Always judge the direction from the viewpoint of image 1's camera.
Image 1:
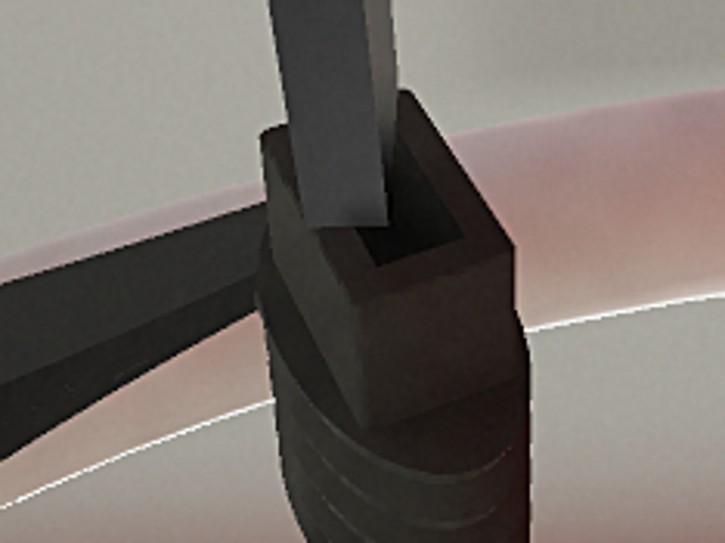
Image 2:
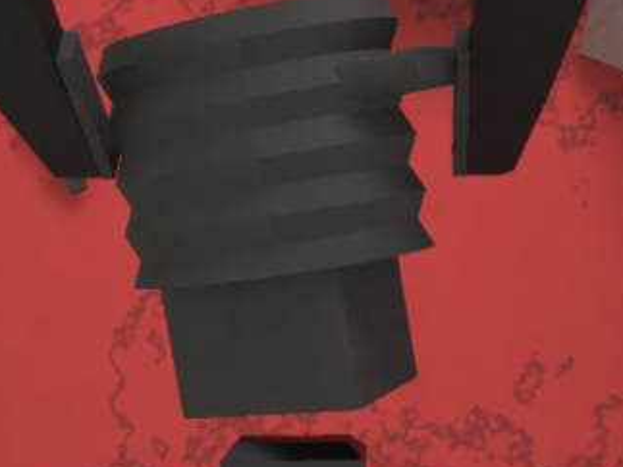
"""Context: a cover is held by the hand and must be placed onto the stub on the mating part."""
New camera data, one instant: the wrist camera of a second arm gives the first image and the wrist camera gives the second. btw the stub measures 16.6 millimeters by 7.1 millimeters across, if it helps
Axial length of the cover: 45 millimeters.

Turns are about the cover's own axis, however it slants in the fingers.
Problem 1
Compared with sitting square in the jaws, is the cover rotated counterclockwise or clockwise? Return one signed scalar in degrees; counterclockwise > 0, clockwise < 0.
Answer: +26

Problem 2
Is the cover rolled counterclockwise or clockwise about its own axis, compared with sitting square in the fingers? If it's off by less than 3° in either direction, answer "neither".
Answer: counterclockwise
